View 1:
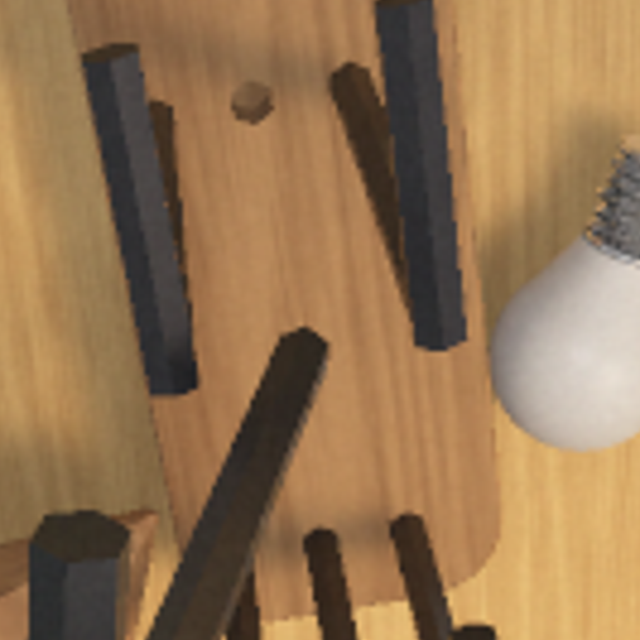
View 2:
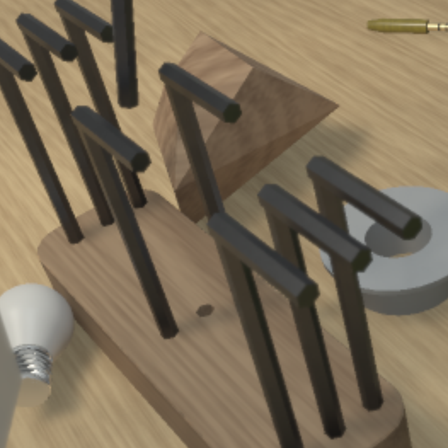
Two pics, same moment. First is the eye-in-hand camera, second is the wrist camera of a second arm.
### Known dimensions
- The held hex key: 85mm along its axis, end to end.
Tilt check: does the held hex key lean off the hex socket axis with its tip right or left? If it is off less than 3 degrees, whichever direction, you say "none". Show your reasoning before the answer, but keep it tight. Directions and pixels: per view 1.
Tip at (304, 350)
30 mm back along its center line: (240, 505)
If it were straight, that would be at (335, 493)
The difference has a component of 95.9 px left
At about 11.95 px/mm, that's 95.9 / 11.95 = 8.0 mm
Its rear end leans asin(8.0 / 30) = 15° that way, so its tip points right
Final answer: right
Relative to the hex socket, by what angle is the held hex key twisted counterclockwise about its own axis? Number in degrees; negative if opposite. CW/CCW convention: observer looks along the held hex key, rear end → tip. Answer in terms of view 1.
-14
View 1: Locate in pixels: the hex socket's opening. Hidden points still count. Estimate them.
(251, 102)
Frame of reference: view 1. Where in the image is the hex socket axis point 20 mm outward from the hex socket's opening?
(262, 151)
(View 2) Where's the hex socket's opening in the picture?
(205, 310)
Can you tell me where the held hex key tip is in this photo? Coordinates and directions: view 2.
(128, 105)
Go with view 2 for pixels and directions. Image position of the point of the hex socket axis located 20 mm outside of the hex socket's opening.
(187, 261)
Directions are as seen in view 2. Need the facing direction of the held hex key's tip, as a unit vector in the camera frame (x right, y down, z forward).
[-0.05, 0.86, 0.52]
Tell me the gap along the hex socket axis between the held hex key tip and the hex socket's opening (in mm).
71.8 mm
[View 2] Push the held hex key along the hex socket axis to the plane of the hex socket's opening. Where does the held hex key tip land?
(199, 305)
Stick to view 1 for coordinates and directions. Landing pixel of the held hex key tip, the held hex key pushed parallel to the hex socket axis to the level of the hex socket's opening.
(256, 128)
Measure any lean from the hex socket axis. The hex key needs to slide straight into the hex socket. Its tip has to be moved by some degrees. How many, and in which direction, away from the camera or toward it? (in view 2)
5 degrees, away from the camera.
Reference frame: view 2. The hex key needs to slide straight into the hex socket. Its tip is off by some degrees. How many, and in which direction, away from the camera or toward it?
5 degrees, toward the camera.
